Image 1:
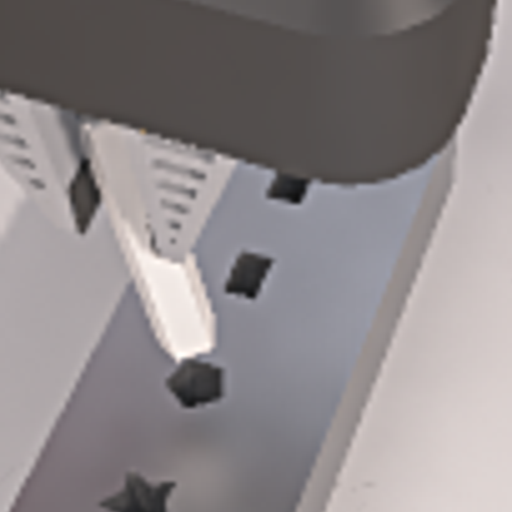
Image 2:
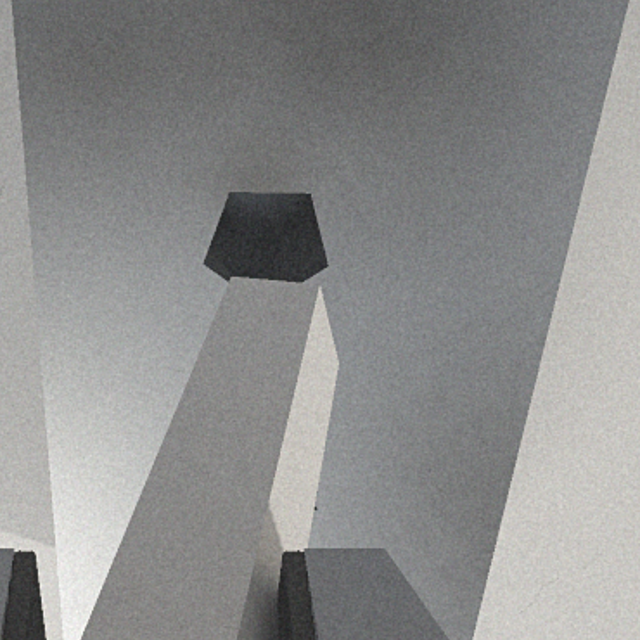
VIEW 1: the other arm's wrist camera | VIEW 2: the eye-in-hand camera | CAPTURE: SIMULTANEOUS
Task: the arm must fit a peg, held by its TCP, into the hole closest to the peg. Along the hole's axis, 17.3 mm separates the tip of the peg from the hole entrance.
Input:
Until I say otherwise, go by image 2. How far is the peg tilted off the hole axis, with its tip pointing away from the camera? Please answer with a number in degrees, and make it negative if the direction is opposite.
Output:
+2
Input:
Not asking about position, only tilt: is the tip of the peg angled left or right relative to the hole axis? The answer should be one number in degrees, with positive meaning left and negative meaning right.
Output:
-9
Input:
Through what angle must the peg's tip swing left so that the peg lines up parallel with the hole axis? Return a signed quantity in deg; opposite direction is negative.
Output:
+9
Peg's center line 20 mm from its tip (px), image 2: [234, 458]
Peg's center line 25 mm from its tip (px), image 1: [158, 255]
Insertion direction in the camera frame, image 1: [0.00, 0.62, 0.79]
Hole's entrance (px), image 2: [266, 245]
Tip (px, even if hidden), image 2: [272, 333]
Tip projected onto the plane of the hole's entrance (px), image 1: [195, 386]
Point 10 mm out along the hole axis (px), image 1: [193, 356]
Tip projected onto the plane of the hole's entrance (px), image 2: [266, 253]
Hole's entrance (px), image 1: [197, 383]
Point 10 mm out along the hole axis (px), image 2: [270, 288]
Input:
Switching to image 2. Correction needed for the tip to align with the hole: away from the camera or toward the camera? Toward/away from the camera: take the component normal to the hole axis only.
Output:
Toward
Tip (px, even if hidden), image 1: [188, 338]
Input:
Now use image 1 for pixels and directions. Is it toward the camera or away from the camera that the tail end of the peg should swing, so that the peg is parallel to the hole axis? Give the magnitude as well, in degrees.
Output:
5° toward
